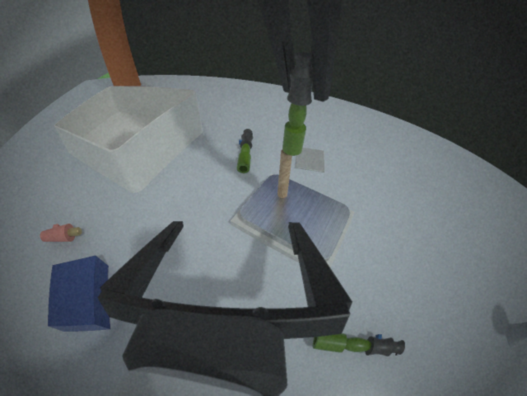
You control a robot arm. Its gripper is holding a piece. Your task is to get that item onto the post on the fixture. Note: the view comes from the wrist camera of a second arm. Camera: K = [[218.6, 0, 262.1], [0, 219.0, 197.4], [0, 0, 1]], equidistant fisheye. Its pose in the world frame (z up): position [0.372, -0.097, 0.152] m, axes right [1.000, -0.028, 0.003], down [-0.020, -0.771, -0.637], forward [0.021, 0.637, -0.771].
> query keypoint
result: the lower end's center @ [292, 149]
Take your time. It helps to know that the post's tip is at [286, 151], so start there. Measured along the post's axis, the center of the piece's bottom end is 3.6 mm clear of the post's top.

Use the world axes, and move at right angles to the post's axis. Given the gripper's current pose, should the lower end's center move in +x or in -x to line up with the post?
-x

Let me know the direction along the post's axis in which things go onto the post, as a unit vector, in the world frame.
[0.00, 0.00, -1.00]

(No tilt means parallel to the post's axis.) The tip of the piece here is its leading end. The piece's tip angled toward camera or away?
away

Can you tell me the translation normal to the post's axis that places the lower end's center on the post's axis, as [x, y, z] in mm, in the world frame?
[-3.1, 2.2, 0.0]

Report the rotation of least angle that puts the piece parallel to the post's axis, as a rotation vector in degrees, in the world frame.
[-5, 0, 0]

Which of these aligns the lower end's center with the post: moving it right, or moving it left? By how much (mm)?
left, 3.5 mm

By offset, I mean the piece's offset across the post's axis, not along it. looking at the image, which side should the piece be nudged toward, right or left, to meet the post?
left

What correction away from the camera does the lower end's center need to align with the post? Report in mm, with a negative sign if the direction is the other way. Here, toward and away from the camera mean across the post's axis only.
+1.6
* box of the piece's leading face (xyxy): [282, 142, 302, 156]
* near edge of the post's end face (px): [286, 154]
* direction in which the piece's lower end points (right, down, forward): [-0.01, 0.56, 0.83]
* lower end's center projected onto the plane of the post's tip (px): [291, 153]
